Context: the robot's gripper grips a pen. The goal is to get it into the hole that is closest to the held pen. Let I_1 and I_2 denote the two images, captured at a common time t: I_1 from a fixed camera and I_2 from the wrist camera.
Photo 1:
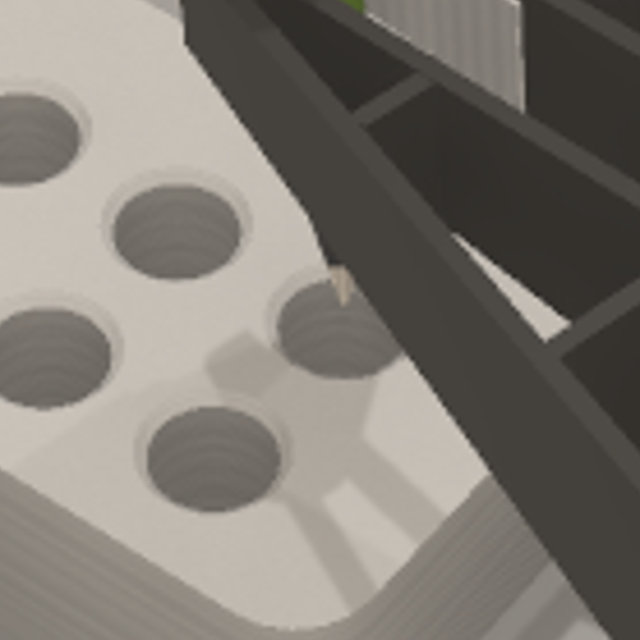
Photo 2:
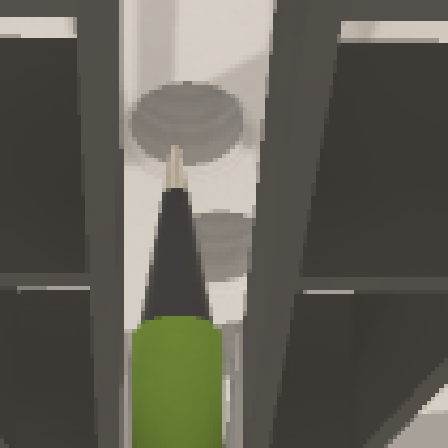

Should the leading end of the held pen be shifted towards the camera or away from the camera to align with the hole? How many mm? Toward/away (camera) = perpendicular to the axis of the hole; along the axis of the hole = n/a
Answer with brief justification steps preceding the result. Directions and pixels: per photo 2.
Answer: Photo 2: leading end at (175, 148), hole at (187, 133)
Photo 1: leading end at (345, 300), hole at (342, 320)
Let g be the gap along the axis, d the offset away from photo 2's camera, and s the offset to the right in photo 2
s ≈ -1.3 mm
In photo 2 it looks 1.4 mm out along the axis: 0.74 g + 0.68 d = 1.4
In photo 1 it looks 0.2 mm across the axis (right is positive): -0.69 d - 0.72 s = 0.2
Solving: g = 0.9 mm, d = 1.1 mm
Answer: 1.1 mm towards
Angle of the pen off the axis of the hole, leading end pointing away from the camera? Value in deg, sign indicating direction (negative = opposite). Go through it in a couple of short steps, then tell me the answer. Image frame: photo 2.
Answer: Leading end at (175, 148)
30 mm back along its center line: (177, 414)
If it were straight, that would be at (175, 390)
The difference has a component of 26.9 px away from the camera
At about 5.96 px/mm, that's 26.9 / 5.96 = 4.5 mm
Its back end leans asin(4.5 / 30) = 9° that way, so its leading end points towards the camera
Answer: -9
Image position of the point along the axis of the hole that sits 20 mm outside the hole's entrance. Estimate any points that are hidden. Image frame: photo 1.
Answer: (346, 173)
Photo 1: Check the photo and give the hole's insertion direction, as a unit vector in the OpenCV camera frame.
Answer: [-0.01, 0.64, 0.77]
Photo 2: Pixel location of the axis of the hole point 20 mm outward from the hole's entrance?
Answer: (187, 293)
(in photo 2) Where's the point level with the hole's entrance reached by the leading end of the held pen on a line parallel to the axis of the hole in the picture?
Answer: (175, 141)
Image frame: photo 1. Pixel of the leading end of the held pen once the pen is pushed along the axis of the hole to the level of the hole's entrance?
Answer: (344, 306)
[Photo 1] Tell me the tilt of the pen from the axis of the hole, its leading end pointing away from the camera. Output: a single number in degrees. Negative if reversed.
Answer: -6
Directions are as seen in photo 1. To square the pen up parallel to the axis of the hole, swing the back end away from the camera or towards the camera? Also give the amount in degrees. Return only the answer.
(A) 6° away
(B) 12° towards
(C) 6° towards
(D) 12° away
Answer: C
